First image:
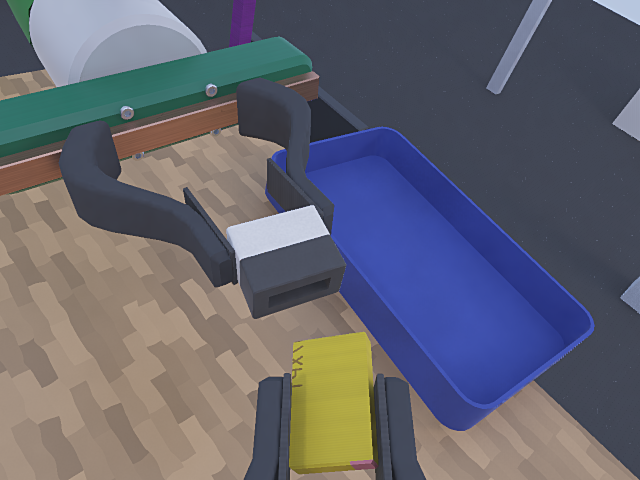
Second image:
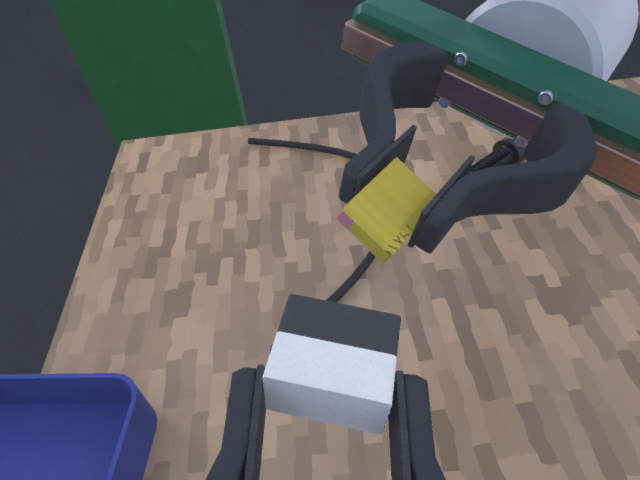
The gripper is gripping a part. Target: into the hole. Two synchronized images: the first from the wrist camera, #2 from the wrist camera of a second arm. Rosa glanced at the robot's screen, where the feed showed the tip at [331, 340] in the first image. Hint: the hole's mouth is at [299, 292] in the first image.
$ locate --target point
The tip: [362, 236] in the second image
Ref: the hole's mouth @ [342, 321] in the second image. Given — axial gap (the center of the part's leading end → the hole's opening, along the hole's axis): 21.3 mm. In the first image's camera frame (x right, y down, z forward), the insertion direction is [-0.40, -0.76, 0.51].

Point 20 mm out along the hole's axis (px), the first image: [328, 352]
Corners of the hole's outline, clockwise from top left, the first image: [269, 297], [331, 277], [328, 288], [268, 308]
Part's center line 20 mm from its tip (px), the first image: [333, 421]
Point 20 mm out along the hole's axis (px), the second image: [353, 265]
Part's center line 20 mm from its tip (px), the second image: [398, 198]
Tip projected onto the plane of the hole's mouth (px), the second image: [350, 296]
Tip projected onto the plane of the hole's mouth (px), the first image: [299, 273]
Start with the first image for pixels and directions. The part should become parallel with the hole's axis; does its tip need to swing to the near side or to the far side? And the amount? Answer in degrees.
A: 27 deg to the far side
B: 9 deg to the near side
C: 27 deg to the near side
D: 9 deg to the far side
B
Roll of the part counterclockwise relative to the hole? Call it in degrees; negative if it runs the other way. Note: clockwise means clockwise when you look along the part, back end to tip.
24
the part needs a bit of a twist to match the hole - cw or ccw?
cw
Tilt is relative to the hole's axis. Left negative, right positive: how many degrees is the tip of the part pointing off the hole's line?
23°
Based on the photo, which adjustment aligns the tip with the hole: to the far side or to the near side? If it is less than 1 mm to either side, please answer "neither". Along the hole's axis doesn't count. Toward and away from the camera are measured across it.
Far side
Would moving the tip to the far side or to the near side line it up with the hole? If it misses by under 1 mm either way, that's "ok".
Far side
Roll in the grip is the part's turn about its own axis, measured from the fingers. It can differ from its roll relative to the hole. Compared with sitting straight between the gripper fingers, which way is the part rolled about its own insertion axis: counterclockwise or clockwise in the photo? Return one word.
counterclockwise
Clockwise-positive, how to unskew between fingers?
+18°
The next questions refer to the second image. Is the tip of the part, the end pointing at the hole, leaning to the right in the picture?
No
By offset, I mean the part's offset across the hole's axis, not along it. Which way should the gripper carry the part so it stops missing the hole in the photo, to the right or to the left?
It should carry it to the left.
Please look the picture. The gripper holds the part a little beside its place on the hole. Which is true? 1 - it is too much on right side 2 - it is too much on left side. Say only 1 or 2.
1
